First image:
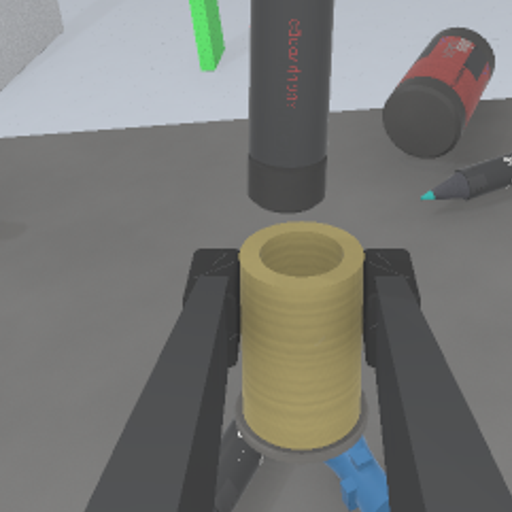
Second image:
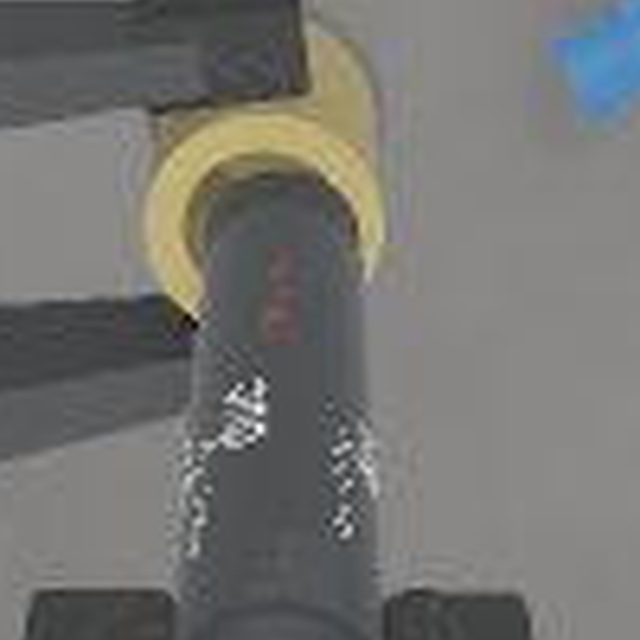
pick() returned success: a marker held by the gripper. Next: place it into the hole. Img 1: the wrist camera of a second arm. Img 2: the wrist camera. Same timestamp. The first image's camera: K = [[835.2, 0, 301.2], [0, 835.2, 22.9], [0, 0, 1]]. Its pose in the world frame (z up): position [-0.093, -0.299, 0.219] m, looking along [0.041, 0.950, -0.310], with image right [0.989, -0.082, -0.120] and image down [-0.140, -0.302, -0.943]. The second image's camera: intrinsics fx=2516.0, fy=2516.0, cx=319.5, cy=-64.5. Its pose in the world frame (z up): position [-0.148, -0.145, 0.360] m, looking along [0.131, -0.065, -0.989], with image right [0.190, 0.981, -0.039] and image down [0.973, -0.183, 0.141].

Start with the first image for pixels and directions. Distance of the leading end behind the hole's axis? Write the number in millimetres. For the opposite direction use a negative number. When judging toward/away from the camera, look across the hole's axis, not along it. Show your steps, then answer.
The first image: leading end at (286, 196), hole at (301, 252)
The second image: leading end at (283, 237), hole at (263, 227)
Let g be the gap along the axis, d the offset away from the first image's camera, and s the offset to the right in the first image
s ≈ -2.7 mm
In the first image it looks 9.5 mm out along the axis: 0.85 g + 0.52 d + 0.01 s = 9.5
In the second image it looks 1.8 mm across the axis (right is positive): 0.99 d + 0.16 s = 1.8
Solving: g = 9.8 mm, d = 2.3 mm
=> +2.3
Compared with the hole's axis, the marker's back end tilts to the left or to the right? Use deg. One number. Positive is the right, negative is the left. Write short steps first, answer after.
Leading end at (286, 196)
30 mm back along its center line: (291, 34)
If it were straight, that would be at (285, 34)
The difference has a component of 6.0 px to the right
At about 6.01 px/mm, that's 6.0 / 6.01 = 1.0 mm
Its back end leans asin(1.0 / 30) = 2° that way, so its leading end points to the left
=> +2
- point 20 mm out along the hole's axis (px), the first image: (301, 149)
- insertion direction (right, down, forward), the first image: [0.00, 0.96, 0.28]
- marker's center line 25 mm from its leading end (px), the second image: (281, 365)
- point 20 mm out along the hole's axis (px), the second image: (260, 314)
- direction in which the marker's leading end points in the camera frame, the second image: [-0.01, -0.29, 0.96]
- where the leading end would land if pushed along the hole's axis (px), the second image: (283, 197)
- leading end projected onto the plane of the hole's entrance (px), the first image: (286, 246)
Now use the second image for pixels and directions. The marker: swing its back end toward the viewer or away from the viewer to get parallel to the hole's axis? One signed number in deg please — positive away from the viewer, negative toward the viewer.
-2
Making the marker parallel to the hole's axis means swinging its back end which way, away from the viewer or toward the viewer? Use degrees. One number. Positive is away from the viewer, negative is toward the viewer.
-2
